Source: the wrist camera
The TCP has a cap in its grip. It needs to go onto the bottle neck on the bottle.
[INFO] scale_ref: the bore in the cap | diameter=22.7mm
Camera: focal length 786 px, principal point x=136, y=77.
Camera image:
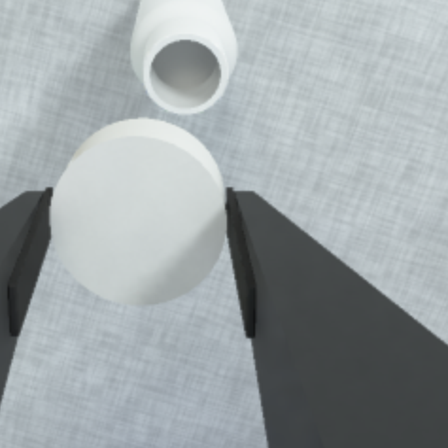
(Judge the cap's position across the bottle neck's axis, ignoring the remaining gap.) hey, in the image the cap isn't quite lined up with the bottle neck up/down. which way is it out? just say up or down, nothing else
down
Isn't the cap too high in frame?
No
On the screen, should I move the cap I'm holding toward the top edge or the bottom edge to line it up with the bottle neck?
top
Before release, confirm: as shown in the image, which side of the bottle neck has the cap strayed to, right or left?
Left
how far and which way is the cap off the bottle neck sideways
7.9 mm left
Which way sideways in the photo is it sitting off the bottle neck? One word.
left
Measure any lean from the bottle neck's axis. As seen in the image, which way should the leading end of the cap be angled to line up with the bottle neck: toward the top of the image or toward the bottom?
top
